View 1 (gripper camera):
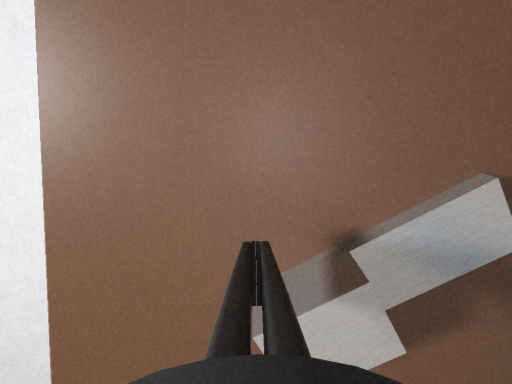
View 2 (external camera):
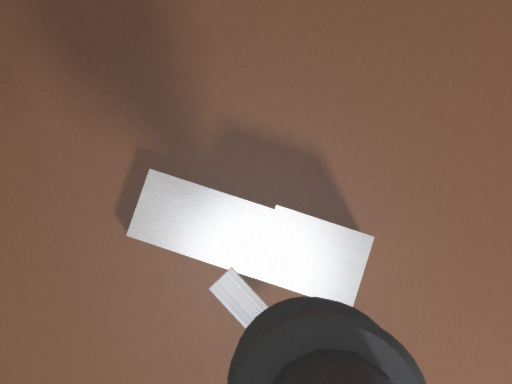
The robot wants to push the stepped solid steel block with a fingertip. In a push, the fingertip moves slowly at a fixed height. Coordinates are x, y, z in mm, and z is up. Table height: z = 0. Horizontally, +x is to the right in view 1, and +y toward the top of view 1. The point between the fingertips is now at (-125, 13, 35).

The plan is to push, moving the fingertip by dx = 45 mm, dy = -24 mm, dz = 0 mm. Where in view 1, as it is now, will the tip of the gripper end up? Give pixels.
(347, 299)

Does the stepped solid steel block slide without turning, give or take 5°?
Yes

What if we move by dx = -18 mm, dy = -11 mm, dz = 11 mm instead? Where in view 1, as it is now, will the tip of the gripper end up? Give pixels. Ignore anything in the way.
(215, 291)

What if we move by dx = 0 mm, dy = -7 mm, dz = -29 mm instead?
(255, 241)
